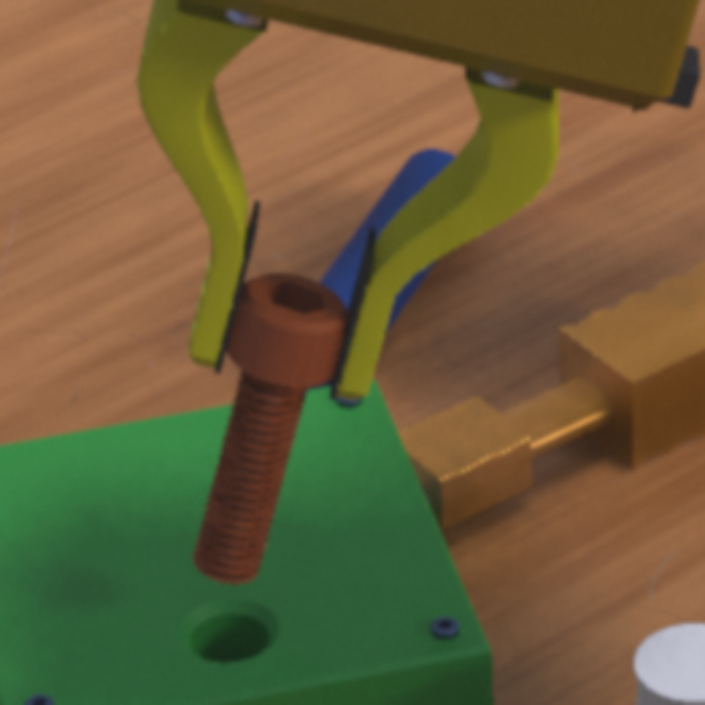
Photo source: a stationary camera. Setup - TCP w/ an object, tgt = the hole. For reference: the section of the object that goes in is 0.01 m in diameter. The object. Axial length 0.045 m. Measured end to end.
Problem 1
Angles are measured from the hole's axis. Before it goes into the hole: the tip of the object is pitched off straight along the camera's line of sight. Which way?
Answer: Toward the lens

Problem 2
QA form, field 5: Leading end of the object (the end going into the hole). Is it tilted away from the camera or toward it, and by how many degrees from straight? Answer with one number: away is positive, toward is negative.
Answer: -5°

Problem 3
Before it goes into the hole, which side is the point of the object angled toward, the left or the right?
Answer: It's angled toward the left.

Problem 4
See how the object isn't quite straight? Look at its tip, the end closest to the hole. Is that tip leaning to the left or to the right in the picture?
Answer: Left
